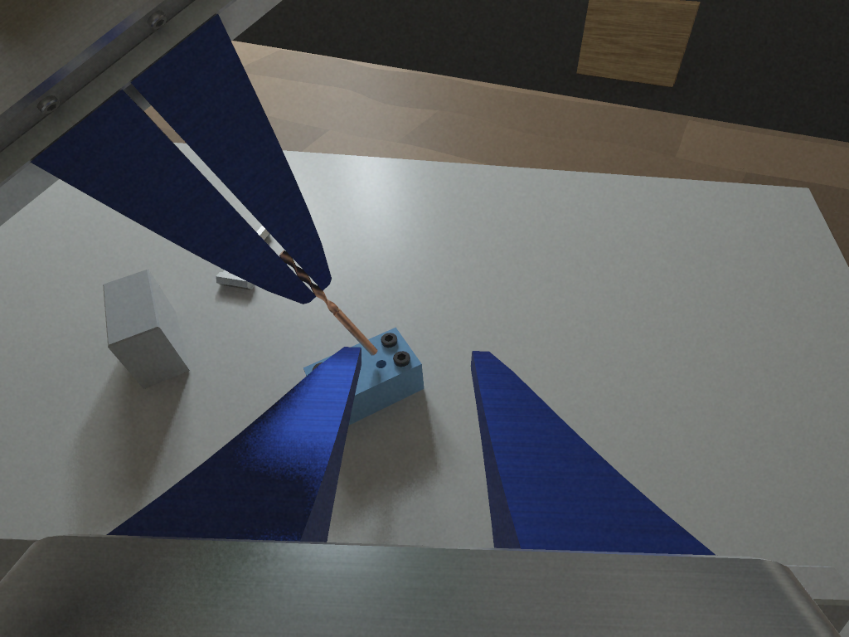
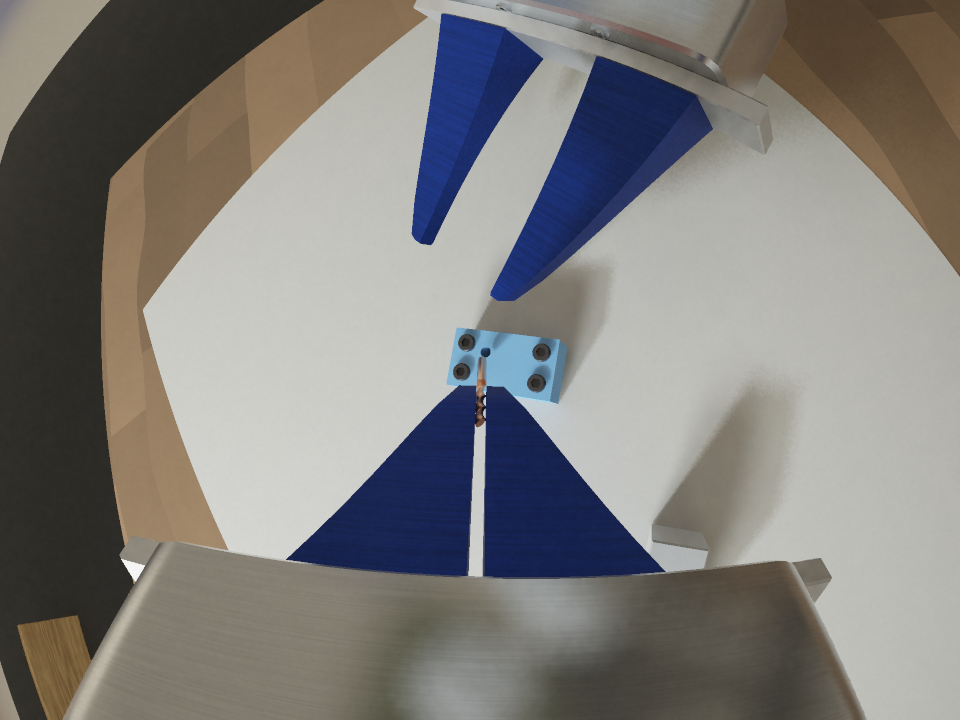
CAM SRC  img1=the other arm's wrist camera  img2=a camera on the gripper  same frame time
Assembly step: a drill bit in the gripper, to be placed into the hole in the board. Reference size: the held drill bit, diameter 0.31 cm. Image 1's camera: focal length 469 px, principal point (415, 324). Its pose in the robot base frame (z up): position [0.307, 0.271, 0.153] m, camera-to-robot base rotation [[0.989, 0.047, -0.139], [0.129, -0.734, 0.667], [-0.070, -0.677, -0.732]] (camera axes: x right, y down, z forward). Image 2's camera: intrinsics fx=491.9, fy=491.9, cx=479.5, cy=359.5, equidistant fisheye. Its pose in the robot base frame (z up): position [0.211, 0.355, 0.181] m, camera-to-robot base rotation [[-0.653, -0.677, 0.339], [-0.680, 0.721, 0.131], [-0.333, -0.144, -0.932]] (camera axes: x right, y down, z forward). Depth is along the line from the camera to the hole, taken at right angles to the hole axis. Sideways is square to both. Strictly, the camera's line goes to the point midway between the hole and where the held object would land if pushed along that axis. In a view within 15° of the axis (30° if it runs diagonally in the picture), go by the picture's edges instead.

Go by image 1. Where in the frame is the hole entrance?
(381, 364)
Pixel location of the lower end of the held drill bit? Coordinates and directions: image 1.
(374, 352)
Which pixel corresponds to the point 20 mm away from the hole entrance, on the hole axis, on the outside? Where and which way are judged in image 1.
(373, 328)
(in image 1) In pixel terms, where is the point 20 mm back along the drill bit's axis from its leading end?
(340, 315)
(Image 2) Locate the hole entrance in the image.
(485, 352)
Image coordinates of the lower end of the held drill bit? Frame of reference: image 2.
(482, 360)
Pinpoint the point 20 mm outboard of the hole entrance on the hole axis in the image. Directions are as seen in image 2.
(465, 342)
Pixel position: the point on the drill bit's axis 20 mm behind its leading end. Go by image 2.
(481, 381)
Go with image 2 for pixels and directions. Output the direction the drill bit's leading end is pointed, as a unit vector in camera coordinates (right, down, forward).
[0.01, -0.33, 0.94]
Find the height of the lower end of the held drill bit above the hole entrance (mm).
3 mm
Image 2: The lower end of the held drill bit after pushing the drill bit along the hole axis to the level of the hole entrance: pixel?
(485, 361)
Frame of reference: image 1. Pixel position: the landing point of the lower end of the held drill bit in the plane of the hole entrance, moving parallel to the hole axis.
(376, 358)
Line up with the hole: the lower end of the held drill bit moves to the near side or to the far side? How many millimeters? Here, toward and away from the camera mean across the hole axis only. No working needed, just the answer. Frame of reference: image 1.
Near side, 3 mm
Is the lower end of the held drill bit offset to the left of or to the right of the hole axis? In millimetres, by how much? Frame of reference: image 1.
Left, 1 mm
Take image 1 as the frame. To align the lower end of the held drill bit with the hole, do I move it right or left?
Right
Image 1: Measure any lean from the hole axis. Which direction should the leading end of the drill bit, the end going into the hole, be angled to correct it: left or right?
left
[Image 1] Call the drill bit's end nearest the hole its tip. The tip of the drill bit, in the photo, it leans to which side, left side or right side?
right
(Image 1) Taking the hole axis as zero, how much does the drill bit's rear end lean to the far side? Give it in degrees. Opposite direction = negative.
19
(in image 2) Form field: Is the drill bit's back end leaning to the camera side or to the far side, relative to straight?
The back end leans 29° to the camera side.
